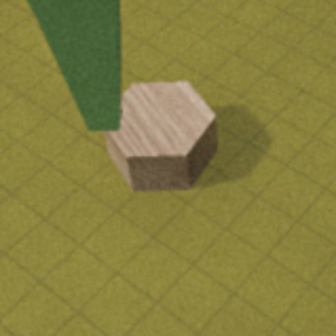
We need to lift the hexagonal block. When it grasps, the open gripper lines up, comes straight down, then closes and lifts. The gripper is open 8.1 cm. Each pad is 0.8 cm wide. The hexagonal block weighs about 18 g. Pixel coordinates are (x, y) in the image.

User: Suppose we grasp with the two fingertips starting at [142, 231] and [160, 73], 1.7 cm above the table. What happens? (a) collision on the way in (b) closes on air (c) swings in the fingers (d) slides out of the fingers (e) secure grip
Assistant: e
